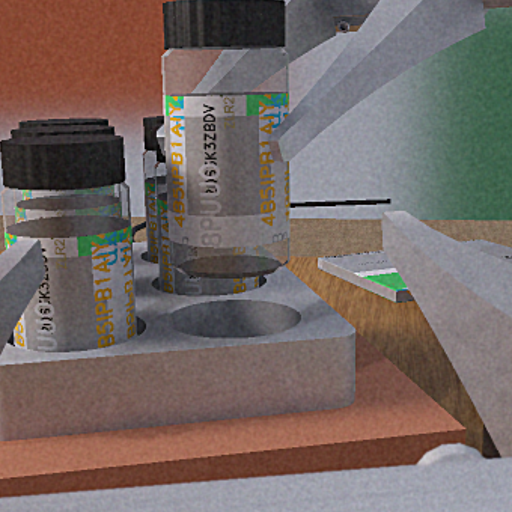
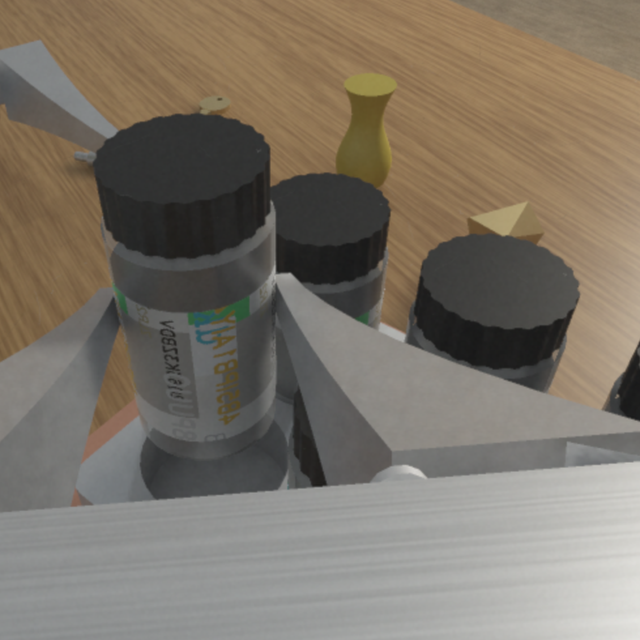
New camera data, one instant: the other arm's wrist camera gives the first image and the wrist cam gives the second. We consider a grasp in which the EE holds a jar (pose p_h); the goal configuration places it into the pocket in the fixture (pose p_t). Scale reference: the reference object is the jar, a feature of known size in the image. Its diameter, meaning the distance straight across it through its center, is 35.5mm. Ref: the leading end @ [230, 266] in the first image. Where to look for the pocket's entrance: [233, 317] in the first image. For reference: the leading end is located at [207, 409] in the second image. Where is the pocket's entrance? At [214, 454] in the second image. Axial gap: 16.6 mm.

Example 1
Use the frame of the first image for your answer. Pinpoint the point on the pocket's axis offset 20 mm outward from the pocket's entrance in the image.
[232, 253]

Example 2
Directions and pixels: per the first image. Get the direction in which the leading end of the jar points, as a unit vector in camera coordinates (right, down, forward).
[0.02, 0.97, 0.25]

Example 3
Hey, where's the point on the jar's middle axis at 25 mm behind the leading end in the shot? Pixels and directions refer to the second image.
[200, 341]

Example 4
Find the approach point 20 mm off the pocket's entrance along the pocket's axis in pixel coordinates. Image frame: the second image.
[209, 407]

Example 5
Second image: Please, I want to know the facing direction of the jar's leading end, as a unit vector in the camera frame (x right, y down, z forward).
[0.05, 0.73, 0.69]

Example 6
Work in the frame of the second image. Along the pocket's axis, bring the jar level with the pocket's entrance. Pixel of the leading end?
[211, 448]

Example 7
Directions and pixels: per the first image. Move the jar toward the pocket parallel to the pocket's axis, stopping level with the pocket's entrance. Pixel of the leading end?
[231, 319]

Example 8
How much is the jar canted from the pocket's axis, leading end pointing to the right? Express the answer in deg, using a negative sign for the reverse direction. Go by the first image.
0.0

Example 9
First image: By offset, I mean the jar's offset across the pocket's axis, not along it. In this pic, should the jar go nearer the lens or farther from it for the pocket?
Farther

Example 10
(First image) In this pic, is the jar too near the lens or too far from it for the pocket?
Too near
